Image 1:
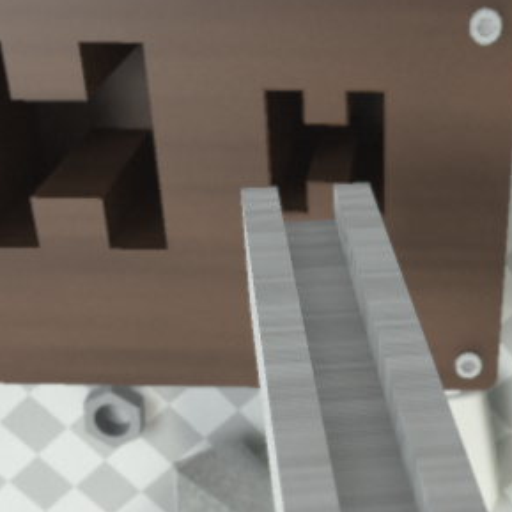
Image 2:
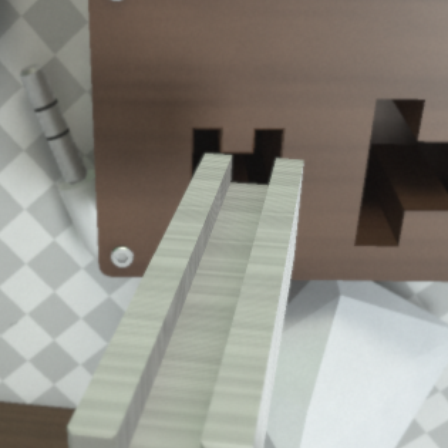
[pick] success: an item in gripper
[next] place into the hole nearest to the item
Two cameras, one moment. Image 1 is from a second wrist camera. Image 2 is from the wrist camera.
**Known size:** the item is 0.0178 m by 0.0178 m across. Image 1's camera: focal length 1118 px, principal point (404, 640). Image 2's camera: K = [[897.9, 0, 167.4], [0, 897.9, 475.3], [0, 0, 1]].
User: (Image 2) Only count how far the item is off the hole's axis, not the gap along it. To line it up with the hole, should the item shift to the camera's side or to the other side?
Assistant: the other side

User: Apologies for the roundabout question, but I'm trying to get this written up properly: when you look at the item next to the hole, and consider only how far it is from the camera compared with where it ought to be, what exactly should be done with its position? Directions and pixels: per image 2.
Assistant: Move it farther from the camera

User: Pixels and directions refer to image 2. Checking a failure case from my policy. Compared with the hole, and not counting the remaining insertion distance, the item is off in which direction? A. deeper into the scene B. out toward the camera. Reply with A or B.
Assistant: B

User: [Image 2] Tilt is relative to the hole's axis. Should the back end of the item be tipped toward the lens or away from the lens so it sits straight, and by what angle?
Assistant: Away from the lens, 5°

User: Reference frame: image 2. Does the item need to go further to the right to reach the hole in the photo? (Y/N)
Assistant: N

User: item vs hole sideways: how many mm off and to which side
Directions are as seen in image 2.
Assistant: 2.1 mm, right

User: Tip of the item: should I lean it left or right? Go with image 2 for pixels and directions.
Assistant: Left.
